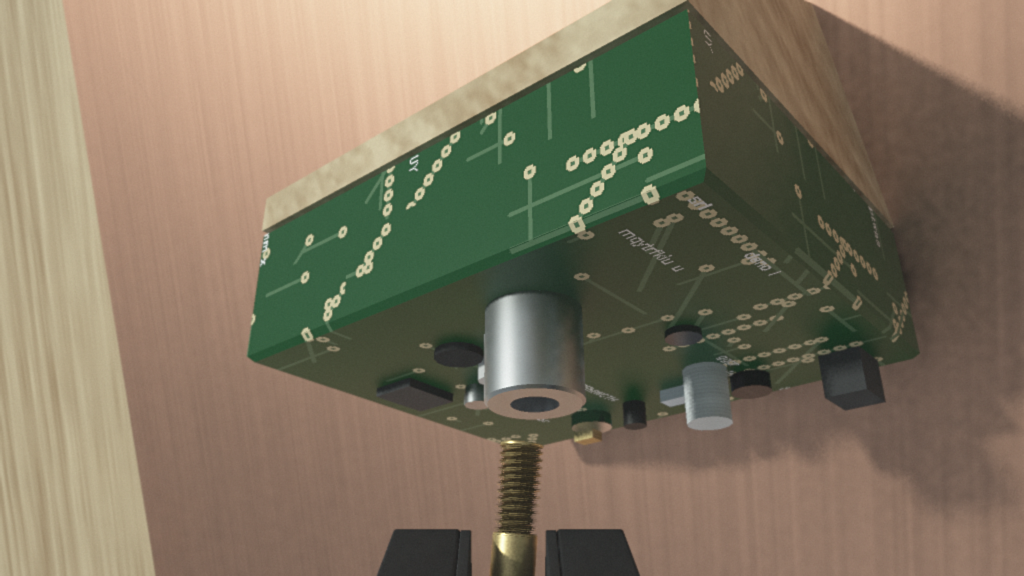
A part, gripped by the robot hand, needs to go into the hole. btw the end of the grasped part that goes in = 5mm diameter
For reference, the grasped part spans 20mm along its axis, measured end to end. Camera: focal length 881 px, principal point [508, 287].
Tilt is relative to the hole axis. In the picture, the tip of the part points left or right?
right

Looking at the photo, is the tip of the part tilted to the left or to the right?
To the right.

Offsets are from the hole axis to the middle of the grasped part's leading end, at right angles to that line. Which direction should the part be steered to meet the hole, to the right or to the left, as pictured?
It should be steered to the right.

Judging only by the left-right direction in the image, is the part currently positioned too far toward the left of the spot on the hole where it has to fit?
Yes

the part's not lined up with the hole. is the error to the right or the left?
to the left

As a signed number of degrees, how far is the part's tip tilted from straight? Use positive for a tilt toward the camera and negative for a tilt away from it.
+10.1°

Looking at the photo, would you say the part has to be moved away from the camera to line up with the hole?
Yes
